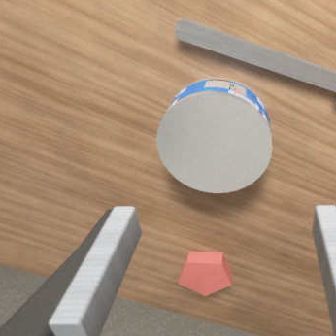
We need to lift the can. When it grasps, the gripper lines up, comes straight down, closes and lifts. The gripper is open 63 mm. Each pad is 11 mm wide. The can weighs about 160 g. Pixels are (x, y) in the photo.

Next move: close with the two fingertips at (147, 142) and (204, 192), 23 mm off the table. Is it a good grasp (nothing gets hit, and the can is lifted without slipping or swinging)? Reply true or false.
false
